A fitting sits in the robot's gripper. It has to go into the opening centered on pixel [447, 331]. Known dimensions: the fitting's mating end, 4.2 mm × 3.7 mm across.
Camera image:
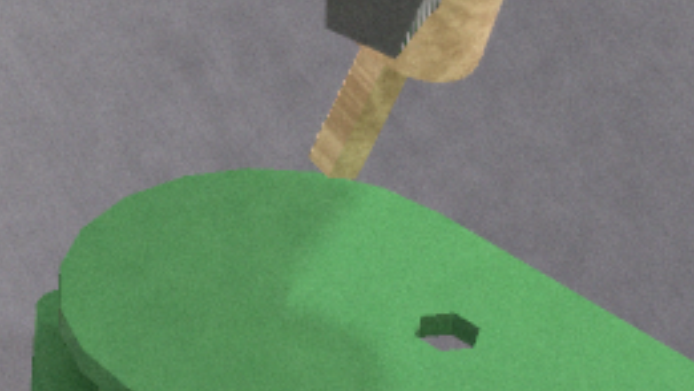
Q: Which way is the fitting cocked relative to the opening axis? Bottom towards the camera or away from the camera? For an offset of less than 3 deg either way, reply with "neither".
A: Away

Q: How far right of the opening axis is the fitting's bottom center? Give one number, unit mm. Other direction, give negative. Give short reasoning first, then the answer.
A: Bottom at (335, 159), opening at (447, 331)
Gap along the axis ≈ 9.2 mm
Pushed straight in, it lands at (323, 267)
Its miss has a component of 131.7 px left
Scale that way ≈ 14.16 px/mm
Offset = 131.7 / 14.16 = 9.3 mm
=> -9.3

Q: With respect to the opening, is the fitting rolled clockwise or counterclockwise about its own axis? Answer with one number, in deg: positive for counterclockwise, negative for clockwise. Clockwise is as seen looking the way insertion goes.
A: -2

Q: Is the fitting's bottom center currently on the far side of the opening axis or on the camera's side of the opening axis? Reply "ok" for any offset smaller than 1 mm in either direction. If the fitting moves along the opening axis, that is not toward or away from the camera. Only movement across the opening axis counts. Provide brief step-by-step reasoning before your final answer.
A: Bottom at (335, 159), opening at (447, 331)
Gap along the axis ≈ 9.2 mm
Pushed straight in, it lands at (323, 267)
Its miss has a component of 47.8 px away from the camera
Scale that way ≈ 8.1 px/mm
Offset = 47.8 / 8.1 = 5.9 mm
=> Far side

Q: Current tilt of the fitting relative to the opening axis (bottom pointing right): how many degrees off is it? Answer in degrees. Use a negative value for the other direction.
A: -14

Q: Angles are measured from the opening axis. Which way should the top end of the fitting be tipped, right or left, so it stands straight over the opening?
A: It should be tipped left.
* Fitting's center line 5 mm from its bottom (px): (359, 112)
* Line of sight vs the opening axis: 55 deg
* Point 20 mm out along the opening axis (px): (481, 90)
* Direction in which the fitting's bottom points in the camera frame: [-0.34, 0.58, 0.74]
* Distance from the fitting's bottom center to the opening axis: 11.0 mm
